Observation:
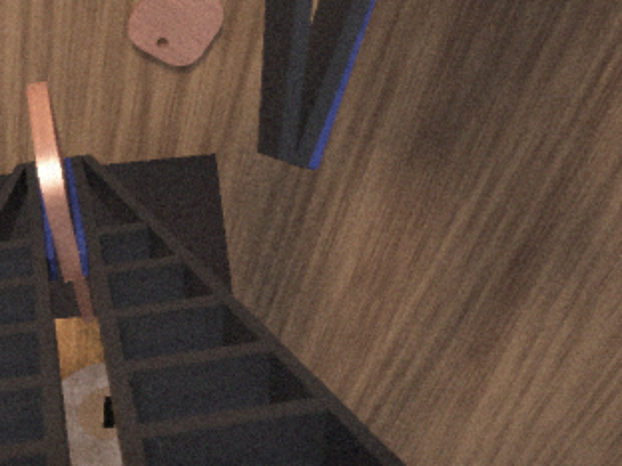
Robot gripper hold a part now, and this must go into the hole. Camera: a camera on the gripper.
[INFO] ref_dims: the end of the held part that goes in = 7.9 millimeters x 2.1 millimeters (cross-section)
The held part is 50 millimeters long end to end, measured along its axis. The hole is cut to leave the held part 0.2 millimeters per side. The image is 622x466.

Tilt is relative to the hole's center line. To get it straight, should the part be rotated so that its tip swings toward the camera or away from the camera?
Toward the camera
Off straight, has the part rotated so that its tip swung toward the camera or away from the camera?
Away from the camera
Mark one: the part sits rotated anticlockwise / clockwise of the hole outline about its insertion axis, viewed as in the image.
anticlockwise
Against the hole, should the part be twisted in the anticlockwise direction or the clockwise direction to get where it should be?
clockwise
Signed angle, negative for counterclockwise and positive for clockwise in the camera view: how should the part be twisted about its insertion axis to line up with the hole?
9°
